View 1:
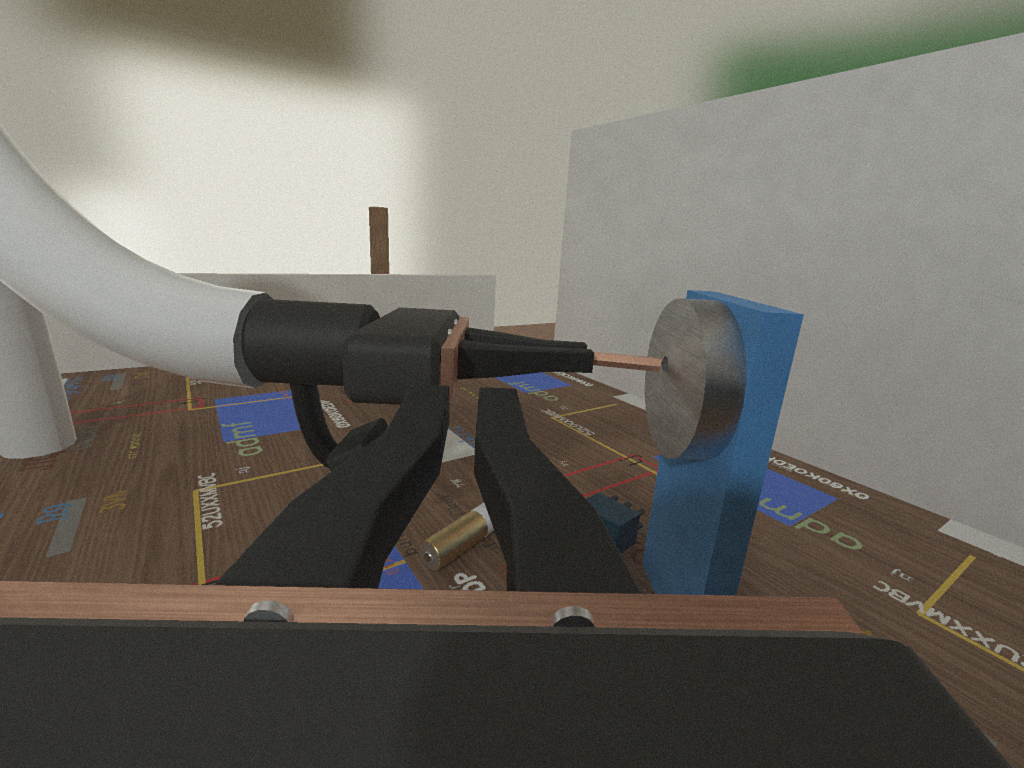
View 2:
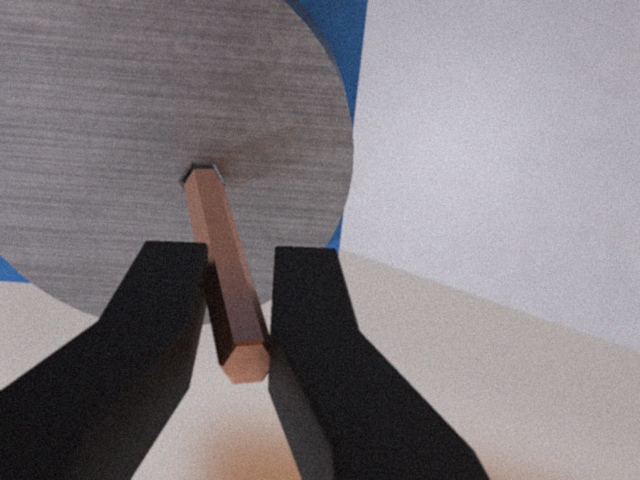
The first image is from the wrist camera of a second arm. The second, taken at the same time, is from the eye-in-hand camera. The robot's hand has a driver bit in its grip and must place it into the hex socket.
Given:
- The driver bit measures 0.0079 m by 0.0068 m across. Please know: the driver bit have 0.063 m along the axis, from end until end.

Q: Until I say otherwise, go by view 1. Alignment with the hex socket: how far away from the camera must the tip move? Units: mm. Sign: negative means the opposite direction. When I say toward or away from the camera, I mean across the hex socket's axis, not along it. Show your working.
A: View 1: tip at (660, 365), hex socket at (665, 364)
View 2: tip at (203, 184), hex socket at (202, 182)
Let g be the gap along the axis, d the offset away from view 1's camera, and s the offset downward in view 1
s ≈ 0.4 mm
In view 1 it looks 2.1 mm out along the axis: 0.94 g + 0.34 d = 2.1
In view 2 it looks 0.4 mm across the axis (right is positive): 0.88 d - 0.47 s = 0.4
Solving: g = 2.0 mm, d = 0.7 mm
=> -0.7
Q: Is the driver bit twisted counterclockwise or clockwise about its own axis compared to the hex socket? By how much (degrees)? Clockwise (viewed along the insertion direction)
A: 2° counterclockwise
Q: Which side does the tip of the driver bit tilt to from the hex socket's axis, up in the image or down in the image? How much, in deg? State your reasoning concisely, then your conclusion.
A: Tip at (660, 365)
30 mm back along its center line: (603, 359)
If it were straight, that would be at (604, 362)
The difference has a component of 3.0 px up in the image
At about 1.87 px/mm, that's 3.0 / 1.87 = 1.6 mm
Its rear end leans asin(1.6 / 30) = 3° that way, so its tip points down in the image
=> 3° down
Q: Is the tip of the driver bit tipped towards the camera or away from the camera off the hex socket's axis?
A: towards
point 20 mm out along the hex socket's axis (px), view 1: (627, 362)
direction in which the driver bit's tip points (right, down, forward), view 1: [0.98, 0.11, -0.15]
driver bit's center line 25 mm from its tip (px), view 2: (217, 238)
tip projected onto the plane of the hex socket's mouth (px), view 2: (204, 180)
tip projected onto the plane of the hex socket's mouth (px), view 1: (664, 365)
